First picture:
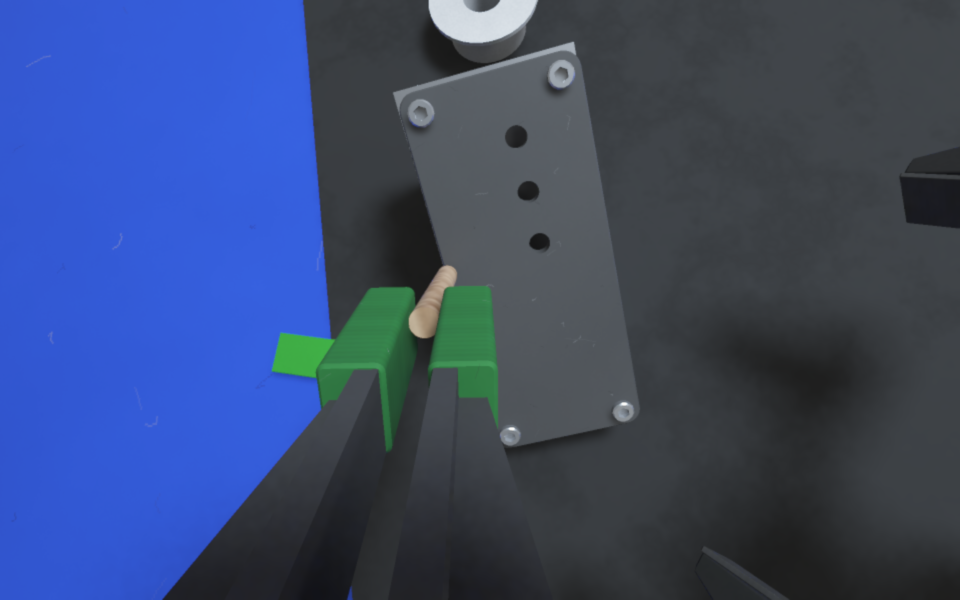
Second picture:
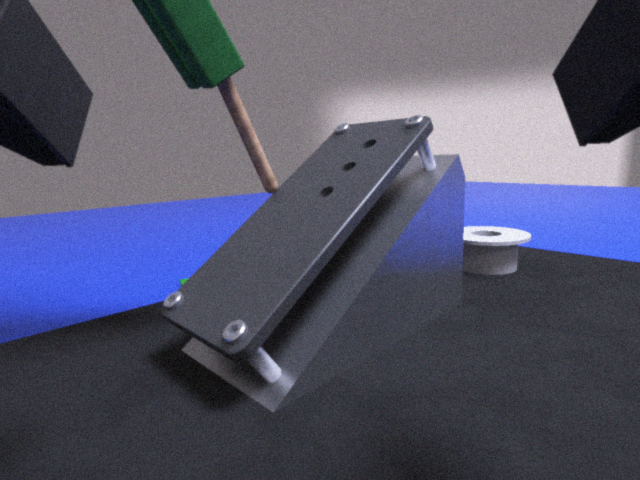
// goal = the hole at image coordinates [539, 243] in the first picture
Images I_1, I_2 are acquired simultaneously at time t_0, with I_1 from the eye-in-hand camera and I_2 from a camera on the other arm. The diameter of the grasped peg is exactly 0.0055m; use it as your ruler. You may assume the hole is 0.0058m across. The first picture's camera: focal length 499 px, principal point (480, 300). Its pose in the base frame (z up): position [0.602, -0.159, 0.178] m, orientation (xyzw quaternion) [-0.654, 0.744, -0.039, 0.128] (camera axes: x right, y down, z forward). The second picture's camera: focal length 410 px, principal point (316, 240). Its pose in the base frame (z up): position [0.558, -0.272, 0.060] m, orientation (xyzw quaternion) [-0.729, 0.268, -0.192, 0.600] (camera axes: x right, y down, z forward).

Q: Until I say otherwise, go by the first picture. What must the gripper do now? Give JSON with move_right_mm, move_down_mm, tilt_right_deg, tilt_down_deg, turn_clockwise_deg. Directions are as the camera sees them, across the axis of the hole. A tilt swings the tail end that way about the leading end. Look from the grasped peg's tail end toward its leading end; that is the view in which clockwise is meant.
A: {"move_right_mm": 25.4, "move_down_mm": -8.8, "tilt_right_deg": 0, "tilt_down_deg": 8, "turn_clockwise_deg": 0}
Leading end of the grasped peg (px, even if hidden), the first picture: (448, 274)
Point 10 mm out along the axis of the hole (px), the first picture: (543, 252)
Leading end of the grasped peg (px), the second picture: (273, 192)
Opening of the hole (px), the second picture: (325, 191)
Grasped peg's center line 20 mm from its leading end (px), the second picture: (252, 145)
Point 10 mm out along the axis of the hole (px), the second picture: (313, 168)
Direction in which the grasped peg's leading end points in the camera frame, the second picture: [0.33, 0.80, 0.50]
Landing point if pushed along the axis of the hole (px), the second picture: (274, 192)
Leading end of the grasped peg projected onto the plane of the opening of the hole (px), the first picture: (448, 273)
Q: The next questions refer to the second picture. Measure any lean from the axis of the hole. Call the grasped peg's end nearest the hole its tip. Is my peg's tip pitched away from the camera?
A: No.
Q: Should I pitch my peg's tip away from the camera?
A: Yes.
